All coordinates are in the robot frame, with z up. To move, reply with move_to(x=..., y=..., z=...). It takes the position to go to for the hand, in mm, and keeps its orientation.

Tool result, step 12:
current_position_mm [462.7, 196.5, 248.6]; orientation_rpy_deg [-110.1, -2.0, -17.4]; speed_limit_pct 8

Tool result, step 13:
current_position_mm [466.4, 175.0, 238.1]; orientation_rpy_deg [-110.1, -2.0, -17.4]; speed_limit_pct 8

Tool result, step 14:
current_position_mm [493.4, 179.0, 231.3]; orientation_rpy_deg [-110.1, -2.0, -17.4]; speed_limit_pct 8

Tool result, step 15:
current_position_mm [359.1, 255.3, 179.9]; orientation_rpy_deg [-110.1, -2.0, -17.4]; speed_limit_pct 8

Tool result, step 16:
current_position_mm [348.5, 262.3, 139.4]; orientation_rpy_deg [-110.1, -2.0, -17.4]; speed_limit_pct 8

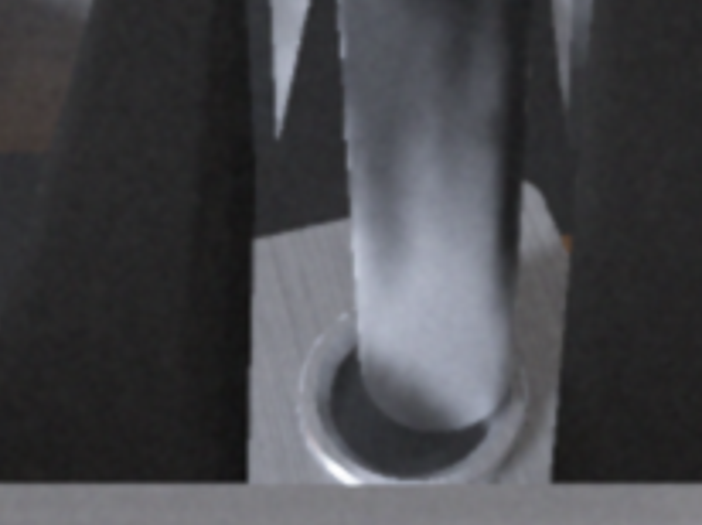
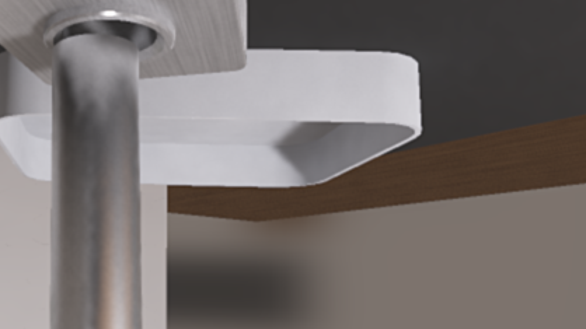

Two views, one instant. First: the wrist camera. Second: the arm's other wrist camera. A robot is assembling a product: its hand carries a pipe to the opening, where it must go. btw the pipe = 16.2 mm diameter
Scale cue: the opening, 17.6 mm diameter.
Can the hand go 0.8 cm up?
move_to(x=348.5, y=262.3, z=147.4)
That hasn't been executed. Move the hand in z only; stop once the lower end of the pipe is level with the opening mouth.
move_to(x=348.5, y=262.3, z=139.0)
